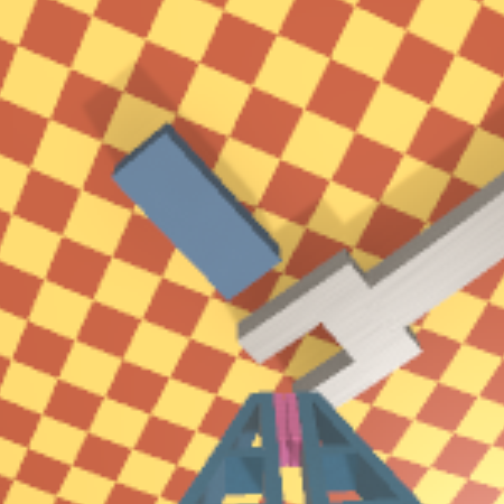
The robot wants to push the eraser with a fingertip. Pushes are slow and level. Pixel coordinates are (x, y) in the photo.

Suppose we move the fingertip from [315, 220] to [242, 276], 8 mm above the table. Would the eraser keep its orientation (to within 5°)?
No.
